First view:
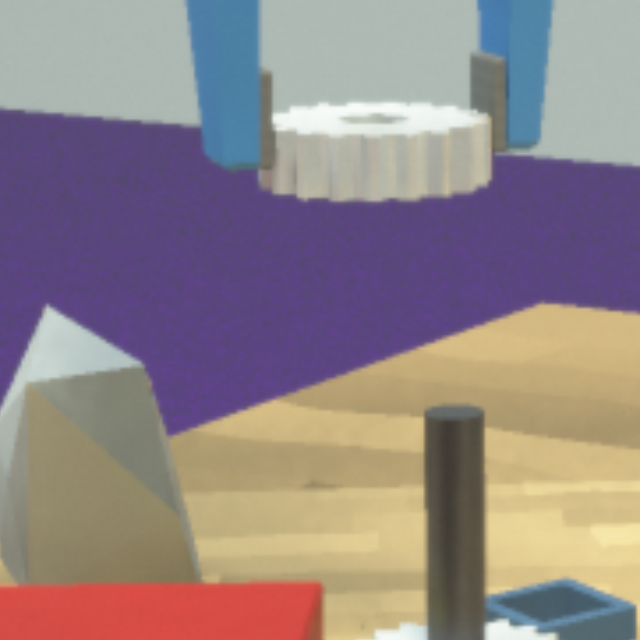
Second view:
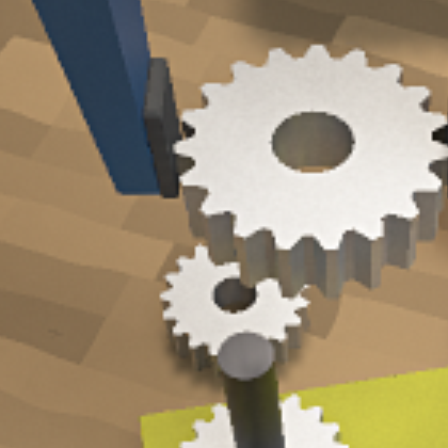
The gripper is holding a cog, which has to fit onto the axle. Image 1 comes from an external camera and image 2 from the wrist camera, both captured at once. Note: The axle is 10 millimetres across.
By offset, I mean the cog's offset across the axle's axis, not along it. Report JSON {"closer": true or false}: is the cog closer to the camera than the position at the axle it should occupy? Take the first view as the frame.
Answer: {"closer": true}

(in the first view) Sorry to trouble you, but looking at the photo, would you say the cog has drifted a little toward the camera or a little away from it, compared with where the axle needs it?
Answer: toward

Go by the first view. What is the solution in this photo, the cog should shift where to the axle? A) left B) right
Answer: B

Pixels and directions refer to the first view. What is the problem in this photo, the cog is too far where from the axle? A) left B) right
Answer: A

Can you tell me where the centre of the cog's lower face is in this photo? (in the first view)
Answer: (374, 181)

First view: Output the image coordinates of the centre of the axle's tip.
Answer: (454, 411)

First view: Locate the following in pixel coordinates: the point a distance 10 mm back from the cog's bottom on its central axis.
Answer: (373, 120)

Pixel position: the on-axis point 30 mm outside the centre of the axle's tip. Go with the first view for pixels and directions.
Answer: (452, 233)

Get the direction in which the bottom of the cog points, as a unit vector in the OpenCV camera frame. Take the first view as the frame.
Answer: [-0.01, 0.98, 0.18]

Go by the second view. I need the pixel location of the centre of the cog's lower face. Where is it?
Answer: (315, 195)

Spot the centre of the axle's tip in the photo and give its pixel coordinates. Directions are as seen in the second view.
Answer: (245, 355)

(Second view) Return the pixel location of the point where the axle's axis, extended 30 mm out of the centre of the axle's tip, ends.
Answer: (227, 243)

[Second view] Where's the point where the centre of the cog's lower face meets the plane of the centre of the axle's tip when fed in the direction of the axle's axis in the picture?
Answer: (322, 352)

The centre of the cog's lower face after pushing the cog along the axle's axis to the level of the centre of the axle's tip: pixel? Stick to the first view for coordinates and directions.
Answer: (378, 421)
